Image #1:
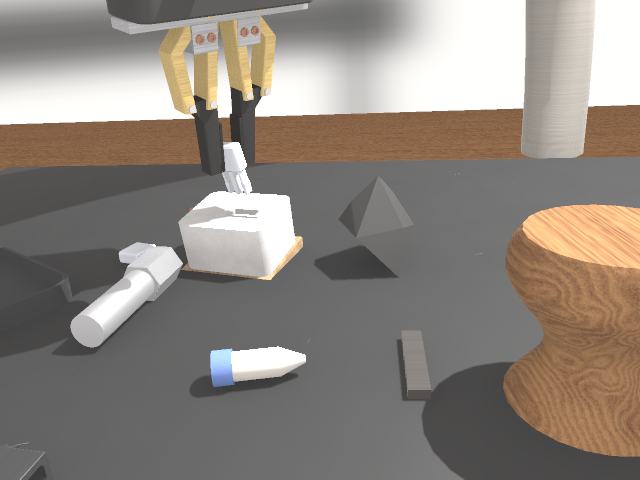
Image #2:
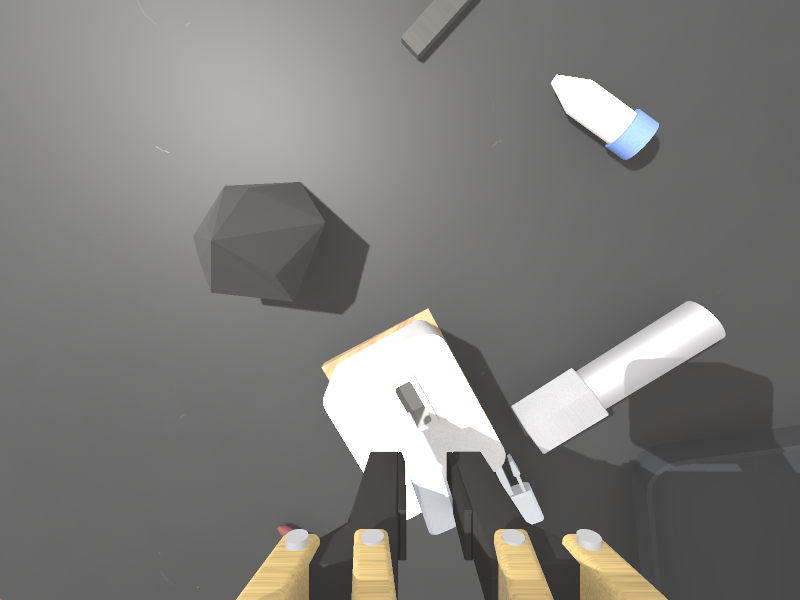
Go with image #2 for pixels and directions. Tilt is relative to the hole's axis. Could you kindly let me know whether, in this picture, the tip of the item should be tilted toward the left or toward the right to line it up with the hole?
The tip should be tilted toward the right.
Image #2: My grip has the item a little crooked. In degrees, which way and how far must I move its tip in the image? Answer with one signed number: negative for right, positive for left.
-7°
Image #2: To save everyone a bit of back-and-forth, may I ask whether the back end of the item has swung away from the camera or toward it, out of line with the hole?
Away
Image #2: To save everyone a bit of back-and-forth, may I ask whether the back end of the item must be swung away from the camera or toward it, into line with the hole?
Toward
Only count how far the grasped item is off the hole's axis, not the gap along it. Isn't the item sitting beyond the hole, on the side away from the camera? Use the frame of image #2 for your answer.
Yes
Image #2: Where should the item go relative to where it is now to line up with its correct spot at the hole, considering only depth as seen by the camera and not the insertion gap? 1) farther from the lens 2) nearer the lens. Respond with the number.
2
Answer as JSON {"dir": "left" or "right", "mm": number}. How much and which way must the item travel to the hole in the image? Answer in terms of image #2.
{"dir": "right", "mm": 4}
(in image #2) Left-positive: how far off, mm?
4 mm
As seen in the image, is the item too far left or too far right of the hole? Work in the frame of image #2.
Too far left
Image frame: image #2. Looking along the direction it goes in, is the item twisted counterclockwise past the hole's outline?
No.
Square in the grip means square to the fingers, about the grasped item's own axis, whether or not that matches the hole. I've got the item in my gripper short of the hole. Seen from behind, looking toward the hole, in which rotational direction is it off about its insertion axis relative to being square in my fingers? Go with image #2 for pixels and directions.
Counter-clockwise
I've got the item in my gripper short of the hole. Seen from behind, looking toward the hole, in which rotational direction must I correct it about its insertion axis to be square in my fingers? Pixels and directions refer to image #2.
Clockwise
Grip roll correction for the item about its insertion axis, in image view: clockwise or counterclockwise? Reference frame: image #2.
clockwise
